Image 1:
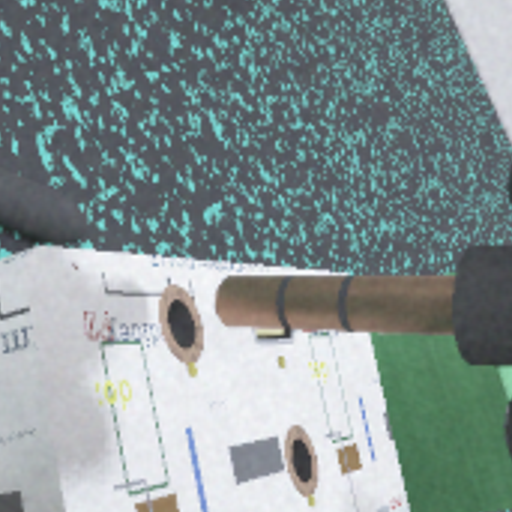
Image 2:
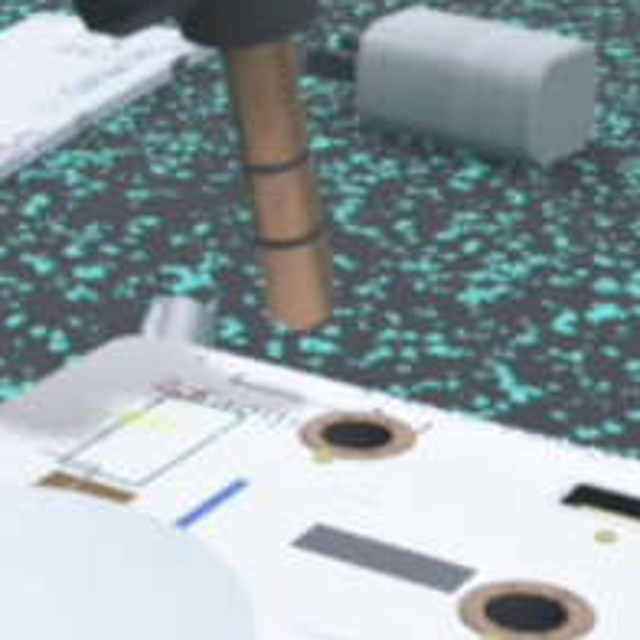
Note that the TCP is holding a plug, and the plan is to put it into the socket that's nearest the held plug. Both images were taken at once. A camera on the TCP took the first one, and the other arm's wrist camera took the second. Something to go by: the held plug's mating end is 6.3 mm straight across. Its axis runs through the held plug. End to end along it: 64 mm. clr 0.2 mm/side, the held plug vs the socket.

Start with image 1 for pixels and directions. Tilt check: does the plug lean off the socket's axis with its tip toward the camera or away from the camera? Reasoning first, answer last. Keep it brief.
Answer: If it were straight, the plug would be seen about 63° from end-on
It's seen about 58° from end-on
Its tail end leans 63 - 58 = 5° toward the camera, so its tip points away from the camera
So: away
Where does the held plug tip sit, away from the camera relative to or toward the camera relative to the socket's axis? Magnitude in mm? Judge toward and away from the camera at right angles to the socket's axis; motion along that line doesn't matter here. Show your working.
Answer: Image 1: tip at (223, 301), socket at (181, 324)
Image 2: tip at (304, 315), socket at (357, 435)
Let g be the gap along the axis, d the offset away from image 1's camera, and s the offset downward in image 1
s ≈ -1.4 mm
In image 1 it looks 5.6 mm out along the axis: 0.87 g + 0.5 d = 5.6
In image 2 it looks -5.2 mm across the axis (right is positive): 0.93 d - 0.36 s = -5.2
Solving: g = 10.0 mm, d = -6.1 mm
So: toward, 6.1 mm
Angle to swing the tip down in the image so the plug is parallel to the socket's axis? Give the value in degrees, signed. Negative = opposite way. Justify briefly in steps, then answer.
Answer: Tip at (223, 301)
30 mm back along its center line: (473, 305)
If it were straight, that would be at (471, 234)
The difference has a component of 68.8 px down in the image
At about 9.66 px/mm, that's 68.8 / 9.66 = 7.1 mm
Its tail end leans asin(7.1 / 30) = 14° that way, so its tip points up in the image
So: 14
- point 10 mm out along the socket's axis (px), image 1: (247, 307)
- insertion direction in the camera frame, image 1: [-0.78, 0.23, 0.58]
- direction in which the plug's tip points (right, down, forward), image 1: [-0.76, -0.01, 0.65]
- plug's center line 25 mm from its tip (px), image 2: (259, 69)
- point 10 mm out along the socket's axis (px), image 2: (361, 333)
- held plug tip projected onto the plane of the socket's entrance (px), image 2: (301, 416)
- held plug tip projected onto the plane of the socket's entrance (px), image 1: (155, 319)
